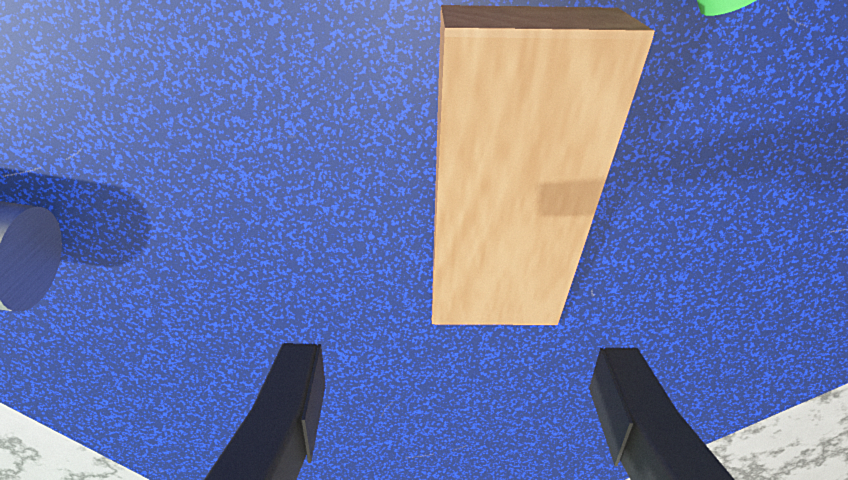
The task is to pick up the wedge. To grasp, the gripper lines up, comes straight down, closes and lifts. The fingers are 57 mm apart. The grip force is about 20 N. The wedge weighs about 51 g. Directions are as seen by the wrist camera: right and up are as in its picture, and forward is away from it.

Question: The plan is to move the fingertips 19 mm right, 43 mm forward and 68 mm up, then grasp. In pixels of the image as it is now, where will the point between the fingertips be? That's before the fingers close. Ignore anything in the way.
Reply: (515, 98)

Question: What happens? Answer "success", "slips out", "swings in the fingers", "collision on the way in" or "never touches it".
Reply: success

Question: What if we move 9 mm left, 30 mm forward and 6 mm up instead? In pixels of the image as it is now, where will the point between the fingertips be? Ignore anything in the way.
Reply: (418, 318)

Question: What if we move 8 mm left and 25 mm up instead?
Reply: (421, 247)

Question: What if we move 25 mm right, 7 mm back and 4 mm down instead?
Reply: (587, 394)
